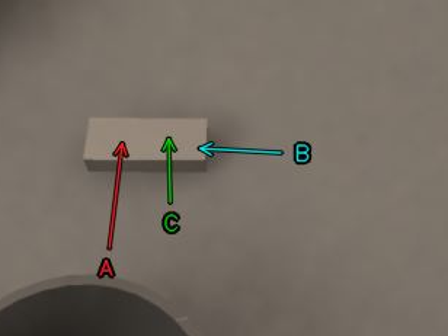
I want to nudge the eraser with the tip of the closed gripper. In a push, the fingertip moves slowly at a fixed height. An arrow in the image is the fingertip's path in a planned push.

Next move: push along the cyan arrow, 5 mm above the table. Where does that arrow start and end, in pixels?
From [281, 152] to [200, 148]

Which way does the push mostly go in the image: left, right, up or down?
left

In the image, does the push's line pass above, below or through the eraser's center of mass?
Through it

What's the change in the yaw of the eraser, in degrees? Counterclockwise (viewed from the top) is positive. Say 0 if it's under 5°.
0
